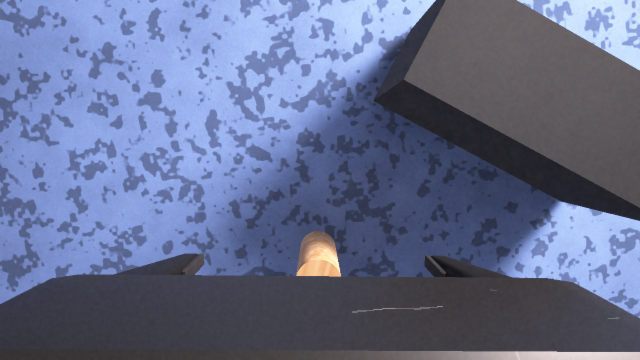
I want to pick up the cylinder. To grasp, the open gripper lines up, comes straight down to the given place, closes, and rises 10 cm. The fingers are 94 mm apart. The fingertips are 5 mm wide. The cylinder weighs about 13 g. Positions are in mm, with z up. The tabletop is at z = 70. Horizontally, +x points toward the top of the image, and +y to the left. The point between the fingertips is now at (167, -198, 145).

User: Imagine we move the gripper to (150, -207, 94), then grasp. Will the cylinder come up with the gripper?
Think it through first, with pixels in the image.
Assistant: Open fingertips: (250, 258) and (412, 259)
Their height above the table: 24 mm
Way in: clear.
The fingers overlap it by 30 mm from their tips.
Width at the pads: 22 mm
Once gripped, the pads press on it head-on.
Weight: about 13 g
Center of mass: (318, 262), 1 mm horizontally from the middle of where it's gripped
The pads can hold that.
Answer: Yes.

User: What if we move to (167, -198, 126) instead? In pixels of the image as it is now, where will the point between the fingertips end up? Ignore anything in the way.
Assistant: (315, 246)

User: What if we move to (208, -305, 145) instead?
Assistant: (571, 163)

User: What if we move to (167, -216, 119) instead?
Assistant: (349, 241)
